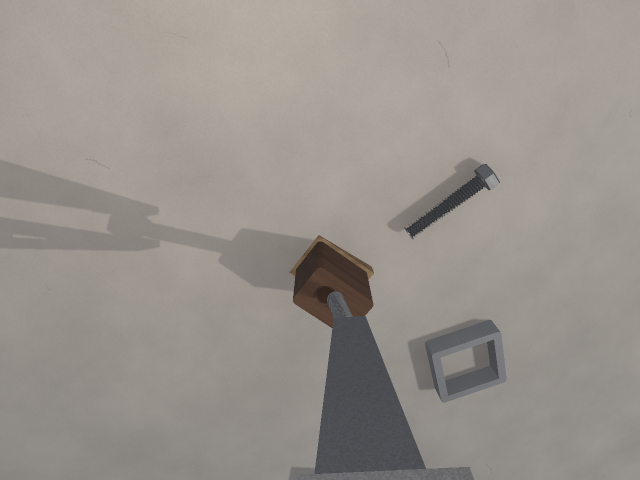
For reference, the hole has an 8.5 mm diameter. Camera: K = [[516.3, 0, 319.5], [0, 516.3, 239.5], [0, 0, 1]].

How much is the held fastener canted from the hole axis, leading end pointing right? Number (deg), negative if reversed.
-8

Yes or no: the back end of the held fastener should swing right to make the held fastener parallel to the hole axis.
no

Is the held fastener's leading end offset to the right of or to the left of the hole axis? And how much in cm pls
right, 0.5 cm

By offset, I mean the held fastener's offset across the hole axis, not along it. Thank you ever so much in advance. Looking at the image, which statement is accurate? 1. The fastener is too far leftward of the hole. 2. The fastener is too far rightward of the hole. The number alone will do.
2

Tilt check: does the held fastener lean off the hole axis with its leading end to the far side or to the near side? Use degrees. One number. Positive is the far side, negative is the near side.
+3

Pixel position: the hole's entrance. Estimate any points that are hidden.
[325, 296]

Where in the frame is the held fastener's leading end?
[335, 298]

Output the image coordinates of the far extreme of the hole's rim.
[325, 304]

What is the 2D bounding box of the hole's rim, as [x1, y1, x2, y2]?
[315, 288, 334, 304]

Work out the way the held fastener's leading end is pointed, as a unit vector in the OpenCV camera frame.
[-0.14, -0.30, 0.94]

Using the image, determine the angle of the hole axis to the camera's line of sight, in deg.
27°

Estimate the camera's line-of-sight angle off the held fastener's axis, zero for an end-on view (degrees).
26°

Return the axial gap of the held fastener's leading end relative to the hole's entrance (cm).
0.3 cm

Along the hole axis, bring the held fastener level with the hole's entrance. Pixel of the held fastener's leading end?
[334, 295]
